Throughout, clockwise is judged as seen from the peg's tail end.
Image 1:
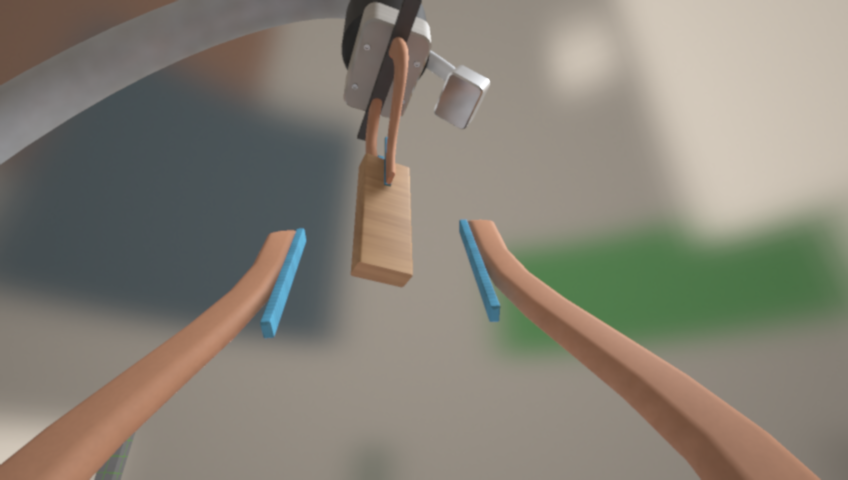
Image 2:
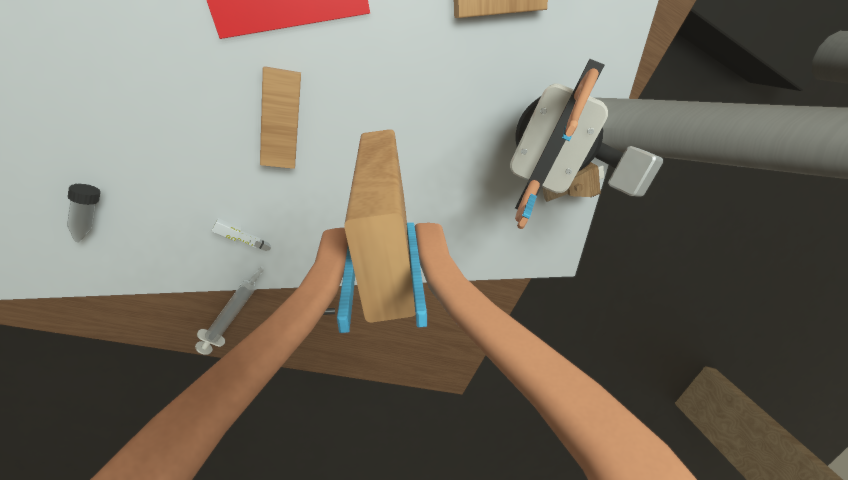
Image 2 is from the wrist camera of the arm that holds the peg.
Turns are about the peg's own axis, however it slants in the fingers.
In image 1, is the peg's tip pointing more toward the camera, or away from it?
toward

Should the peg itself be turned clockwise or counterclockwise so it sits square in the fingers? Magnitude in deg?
clockwise, 5°
